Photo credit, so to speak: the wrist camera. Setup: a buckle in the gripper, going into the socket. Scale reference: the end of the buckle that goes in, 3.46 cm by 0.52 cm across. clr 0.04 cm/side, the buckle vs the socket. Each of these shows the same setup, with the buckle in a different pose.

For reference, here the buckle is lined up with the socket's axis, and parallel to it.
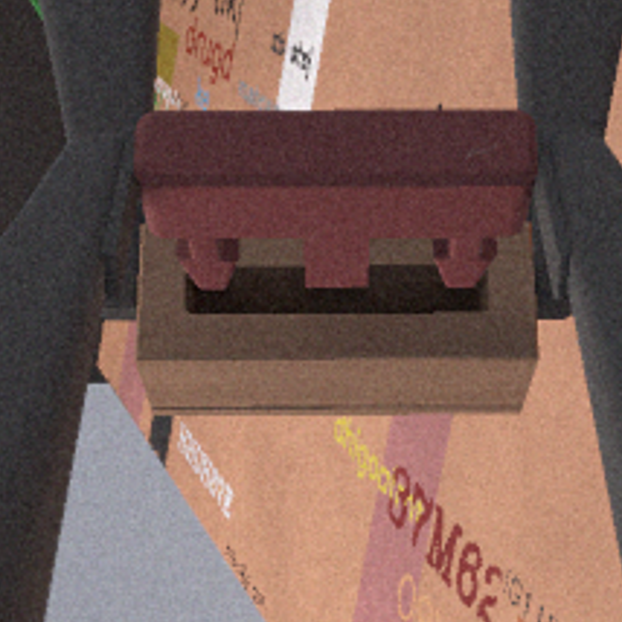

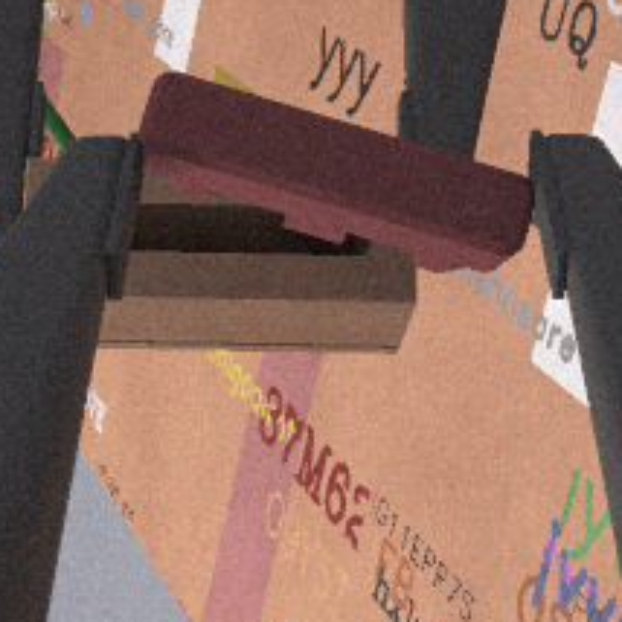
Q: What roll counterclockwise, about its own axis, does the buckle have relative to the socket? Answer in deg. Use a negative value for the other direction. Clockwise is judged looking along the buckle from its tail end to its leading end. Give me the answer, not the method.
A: -15
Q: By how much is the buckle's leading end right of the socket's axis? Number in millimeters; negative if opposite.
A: 11.0
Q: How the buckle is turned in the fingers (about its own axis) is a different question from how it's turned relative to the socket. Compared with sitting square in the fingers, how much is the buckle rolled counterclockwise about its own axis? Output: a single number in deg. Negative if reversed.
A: -16
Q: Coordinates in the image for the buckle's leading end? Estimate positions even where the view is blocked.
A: [317, 214]
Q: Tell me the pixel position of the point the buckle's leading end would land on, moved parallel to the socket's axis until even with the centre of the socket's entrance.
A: [313, 234]
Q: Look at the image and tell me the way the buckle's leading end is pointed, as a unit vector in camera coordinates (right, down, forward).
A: [-0.07, 0.19, 0.98]
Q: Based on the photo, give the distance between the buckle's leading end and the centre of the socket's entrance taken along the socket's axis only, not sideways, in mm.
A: 7.1 mm

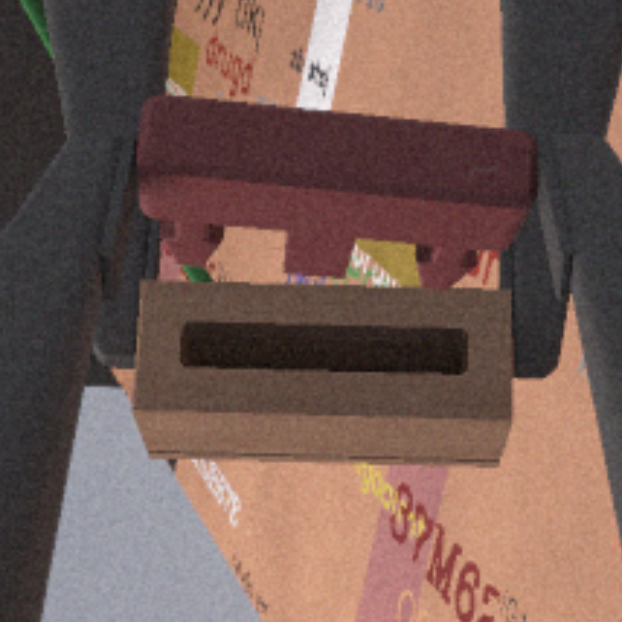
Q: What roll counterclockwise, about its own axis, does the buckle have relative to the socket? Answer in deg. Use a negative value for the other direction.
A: -2
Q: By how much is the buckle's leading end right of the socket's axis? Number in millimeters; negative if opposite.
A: -0.7
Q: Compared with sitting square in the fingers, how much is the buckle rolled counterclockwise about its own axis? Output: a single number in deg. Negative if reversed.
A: -4
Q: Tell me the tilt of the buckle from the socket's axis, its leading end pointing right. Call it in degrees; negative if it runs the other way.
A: -5
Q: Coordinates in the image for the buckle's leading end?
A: [315, 255]
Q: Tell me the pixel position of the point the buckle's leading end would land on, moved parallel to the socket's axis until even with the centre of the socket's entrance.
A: [317, 318]
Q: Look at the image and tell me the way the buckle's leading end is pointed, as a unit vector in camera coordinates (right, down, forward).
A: [-0.09, 0.37, 0.92]
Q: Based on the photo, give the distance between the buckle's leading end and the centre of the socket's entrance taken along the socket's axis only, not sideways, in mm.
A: 20.8 mm

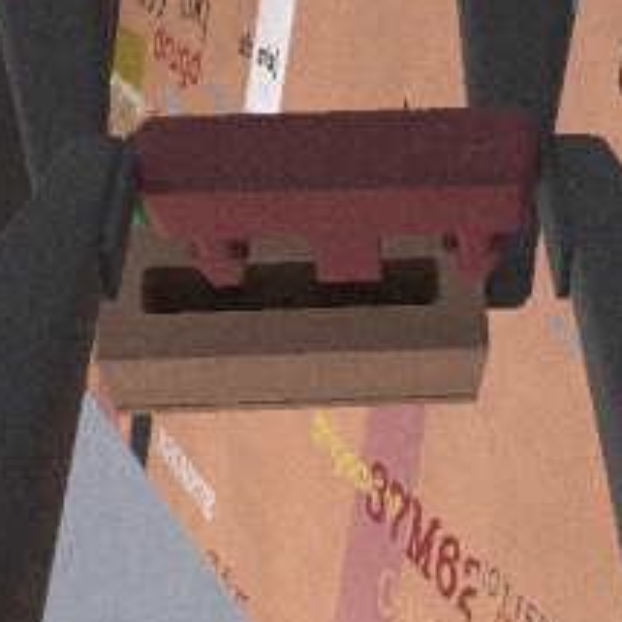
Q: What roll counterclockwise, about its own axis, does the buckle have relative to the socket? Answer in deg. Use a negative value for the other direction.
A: -2
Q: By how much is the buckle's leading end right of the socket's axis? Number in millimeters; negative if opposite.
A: 6.9
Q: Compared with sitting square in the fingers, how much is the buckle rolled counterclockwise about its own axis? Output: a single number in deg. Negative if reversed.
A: 0
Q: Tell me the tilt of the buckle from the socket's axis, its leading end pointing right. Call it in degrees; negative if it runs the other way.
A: 3
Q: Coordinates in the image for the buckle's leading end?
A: [349, 260]
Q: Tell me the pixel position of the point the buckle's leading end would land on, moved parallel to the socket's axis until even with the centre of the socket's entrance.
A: [349, 294]
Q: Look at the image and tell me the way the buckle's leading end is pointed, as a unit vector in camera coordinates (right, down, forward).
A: [0.06, 0.40, 0.92]
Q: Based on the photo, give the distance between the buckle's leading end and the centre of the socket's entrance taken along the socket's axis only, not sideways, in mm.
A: 11.0 mm

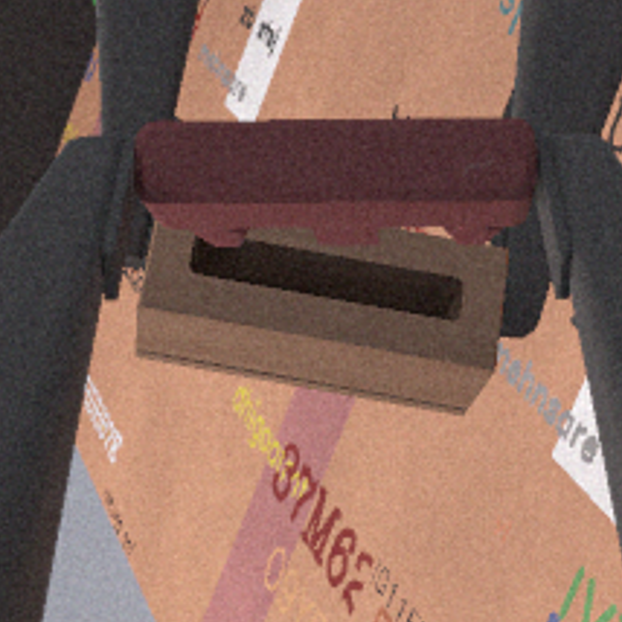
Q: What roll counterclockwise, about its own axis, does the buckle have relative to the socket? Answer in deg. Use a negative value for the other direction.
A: 9
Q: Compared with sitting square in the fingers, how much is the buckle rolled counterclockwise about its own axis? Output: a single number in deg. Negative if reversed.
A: 0
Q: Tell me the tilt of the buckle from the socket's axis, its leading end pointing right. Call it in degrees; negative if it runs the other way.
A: 6
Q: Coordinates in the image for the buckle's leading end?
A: [349, 223]
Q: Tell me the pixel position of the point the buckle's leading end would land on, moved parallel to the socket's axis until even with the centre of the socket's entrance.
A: [323, 299]
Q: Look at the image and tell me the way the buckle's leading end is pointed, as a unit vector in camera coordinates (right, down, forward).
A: [0.06, 0.23, 0.97]
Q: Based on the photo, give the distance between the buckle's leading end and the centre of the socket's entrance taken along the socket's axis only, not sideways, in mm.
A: 26.7 mm
